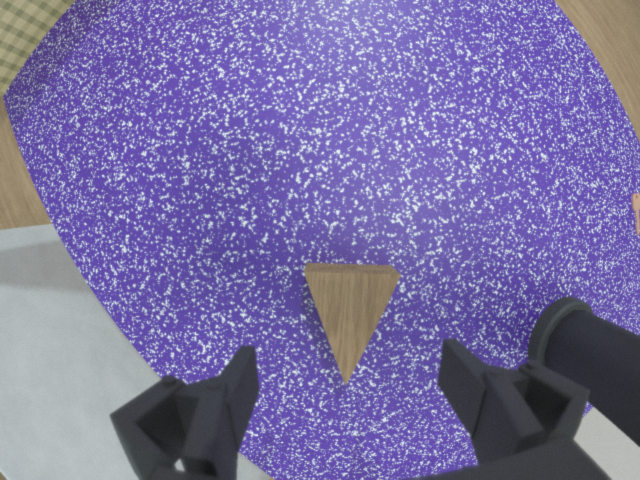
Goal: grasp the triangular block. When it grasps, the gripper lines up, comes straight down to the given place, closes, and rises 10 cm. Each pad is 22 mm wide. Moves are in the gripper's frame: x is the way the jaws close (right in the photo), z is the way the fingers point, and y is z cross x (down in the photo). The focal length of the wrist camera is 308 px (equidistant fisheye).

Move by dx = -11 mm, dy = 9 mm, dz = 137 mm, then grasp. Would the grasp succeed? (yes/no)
no

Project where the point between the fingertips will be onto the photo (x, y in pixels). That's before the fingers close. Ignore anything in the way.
[322, 294]

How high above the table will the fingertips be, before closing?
-2 mm

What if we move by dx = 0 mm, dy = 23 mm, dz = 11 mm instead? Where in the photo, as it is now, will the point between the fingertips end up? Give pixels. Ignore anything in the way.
[347, 399]

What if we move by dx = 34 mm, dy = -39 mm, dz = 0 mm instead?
[440, 271]
